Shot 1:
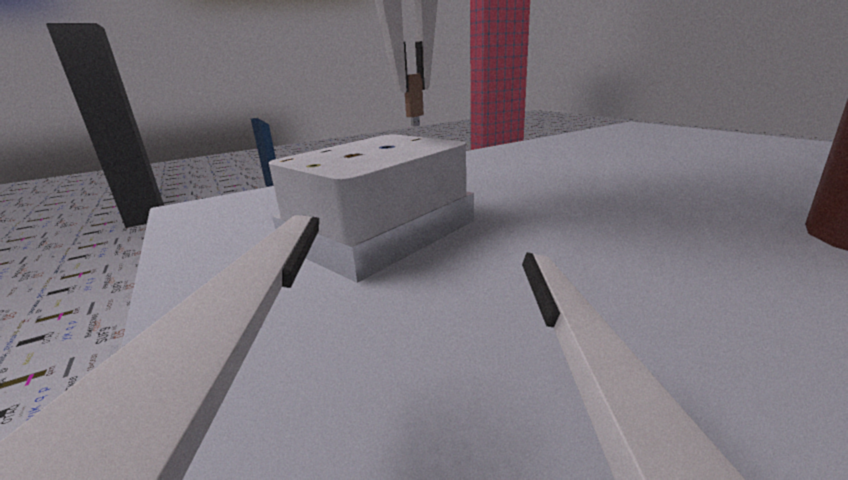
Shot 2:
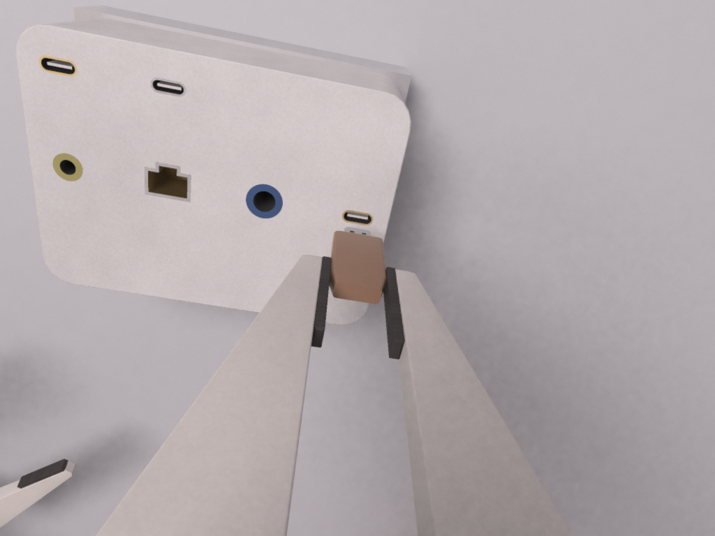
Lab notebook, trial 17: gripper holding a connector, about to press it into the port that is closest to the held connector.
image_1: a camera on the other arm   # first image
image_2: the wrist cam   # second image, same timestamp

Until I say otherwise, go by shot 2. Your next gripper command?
It's lined up and straight, so guide it straight in.

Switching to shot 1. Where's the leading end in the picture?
(415, 126)

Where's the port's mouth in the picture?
(416, 139)

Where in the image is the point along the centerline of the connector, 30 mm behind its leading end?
(413, 82)

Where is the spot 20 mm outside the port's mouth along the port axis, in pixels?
(414, 111)

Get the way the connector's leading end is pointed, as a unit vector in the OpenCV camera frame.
[0.05, 0.91, 0.41]

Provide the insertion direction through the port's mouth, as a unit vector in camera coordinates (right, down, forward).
[0.05, 0.91, 0.41]

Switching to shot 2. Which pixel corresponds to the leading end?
(357, 231)

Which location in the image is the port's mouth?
(357, 217)

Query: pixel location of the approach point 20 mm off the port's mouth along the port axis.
(357, 245)

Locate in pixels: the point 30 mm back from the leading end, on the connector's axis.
(357, 282)

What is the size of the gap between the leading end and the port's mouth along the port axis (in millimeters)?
10 mm

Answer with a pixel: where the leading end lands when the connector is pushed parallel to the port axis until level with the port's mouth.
(357, 218)

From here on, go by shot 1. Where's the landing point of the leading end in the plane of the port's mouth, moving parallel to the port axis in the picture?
(416, 139)
